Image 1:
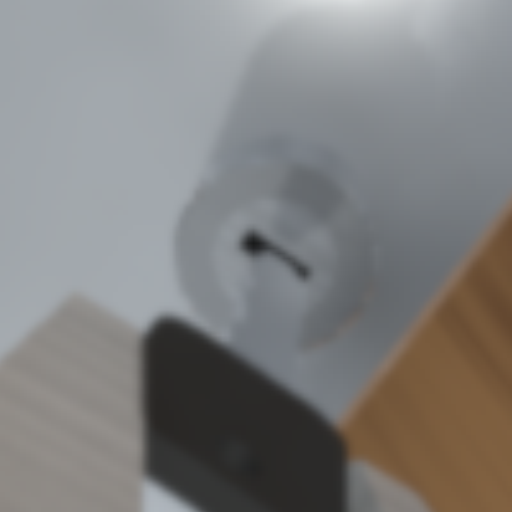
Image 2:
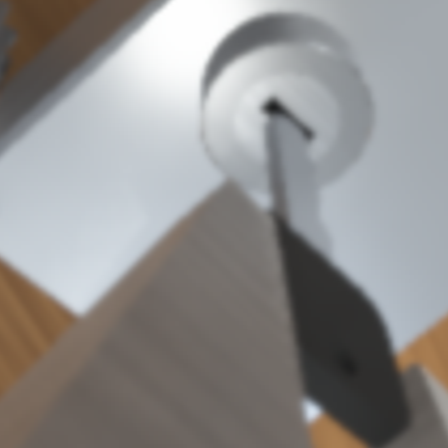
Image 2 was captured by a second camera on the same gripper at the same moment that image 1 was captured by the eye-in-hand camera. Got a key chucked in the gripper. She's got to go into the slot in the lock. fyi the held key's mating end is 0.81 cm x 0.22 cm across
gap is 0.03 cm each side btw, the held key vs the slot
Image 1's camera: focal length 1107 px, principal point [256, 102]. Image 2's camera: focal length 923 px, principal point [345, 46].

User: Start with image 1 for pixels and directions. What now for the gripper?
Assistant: It's lined up and straight, so push it straight in.
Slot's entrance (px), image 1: [274, 258]
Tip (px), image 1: [273, 264]
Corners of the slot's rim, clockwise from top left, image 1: [250, 227], [313, 270], [299, 289], [236, 246]
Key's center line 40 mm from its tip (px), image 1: [233, 434]
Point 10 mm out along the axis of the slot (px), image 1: [267, 288]
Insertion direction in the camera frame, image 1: [0.09, -0.18, 0.98]
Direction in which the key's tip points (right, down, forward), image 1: [0.09, -0.18, 0.98]
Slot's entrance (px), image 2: [287, 121]
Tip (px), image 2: [289, 129]
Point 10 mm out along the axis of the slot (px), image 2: [293, 157]
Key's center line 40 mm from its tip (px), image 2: [320, 323]
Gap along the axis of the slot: 2.2 mm
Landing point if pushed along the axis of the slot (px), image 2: [287, 122]
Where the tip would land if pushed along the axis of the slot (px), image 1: [274, 258]
